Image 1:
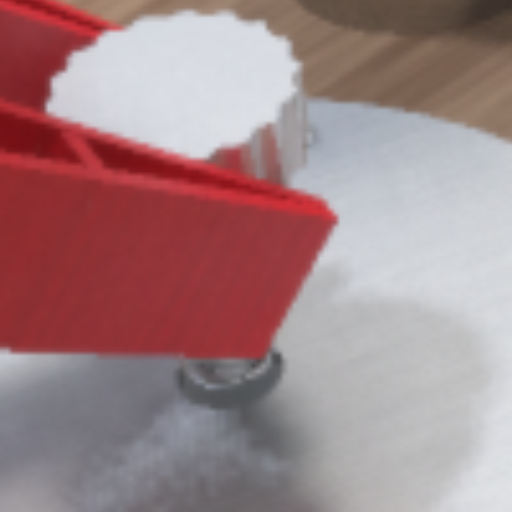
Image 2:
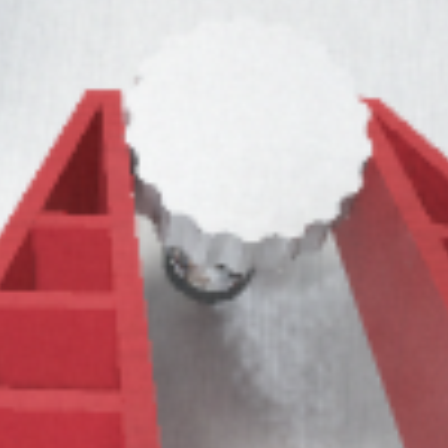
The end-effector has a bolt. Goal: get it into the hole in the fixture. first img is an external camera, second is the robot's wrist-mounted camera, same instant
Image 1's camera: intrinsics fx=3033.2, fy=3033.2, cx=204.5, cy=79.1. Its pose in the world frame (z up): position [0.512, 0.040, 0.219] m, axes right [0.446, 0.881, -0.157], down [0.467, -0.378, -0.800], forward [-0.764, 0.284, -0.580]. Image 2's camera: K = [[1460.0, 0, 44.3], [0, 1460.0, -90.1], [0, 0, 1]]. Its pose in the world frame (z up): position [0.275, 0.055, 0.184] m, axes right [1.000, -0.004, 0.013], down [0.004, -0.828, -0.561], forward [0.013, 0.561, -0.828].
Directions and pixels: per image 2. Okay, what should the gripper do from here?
It's lined up and straight, so slide it straight in.
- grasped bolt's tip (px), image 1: [226, 355]
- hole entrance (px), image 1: [229, 372]
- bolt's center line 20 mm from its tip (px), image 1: [195, 199]
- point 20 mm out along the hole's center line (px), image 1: [198, 216]
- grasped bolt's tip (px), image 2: [210, 251]
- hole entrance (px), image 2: [208, 258]
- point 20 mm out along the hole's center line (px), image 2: [228, 189]
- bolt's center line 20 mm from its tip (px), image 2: [231, 181]
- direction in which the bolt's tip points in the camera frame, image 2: [-0.01, 0.56, 0.83]
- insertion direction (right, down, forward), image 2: [-0.01, 0.56, 0.83]
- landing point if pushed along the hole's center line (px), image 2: [208, 258]
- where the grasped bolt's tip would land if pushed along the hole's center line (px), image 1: [230, 371]
